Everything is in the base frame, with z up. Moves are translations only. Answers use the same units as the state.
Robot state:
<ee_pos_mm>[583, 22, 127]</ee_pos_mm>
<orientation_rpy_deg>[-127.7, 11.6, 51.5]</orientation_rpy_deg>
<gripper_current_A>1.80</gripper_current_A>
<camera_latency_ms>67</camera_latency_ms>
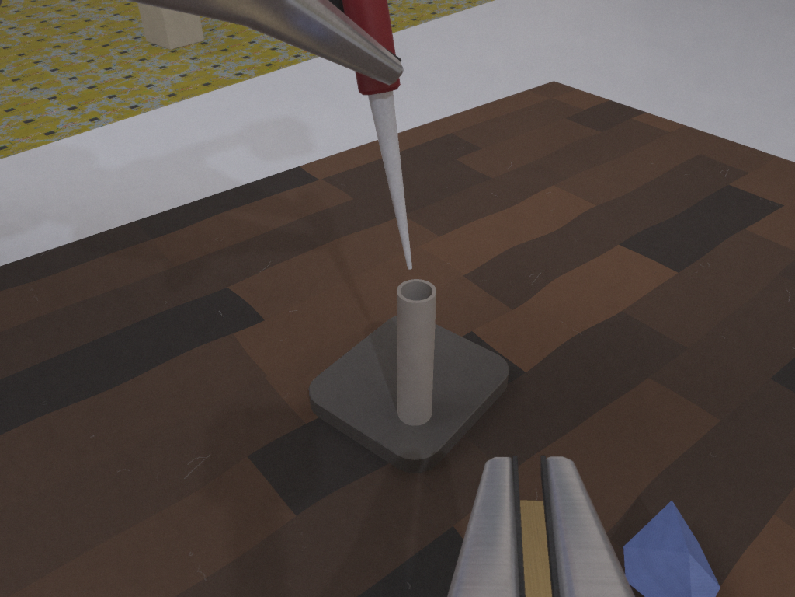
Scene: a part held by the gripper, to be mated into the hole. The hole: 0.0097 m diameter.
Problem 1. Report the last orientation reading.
[-127.7, 11.6, 51.5]
